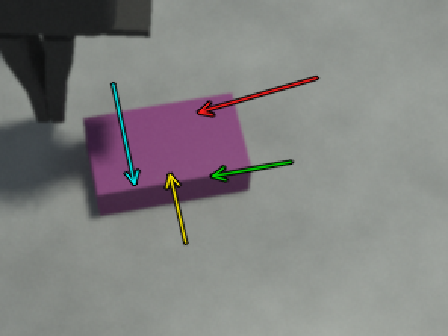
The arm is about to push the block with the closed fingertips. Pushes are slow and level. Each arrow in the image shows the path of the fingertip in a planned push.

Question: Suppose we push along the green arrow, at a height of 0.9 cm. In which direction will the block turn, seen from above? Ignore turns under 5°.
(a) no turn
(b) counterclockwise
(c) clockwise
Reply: c
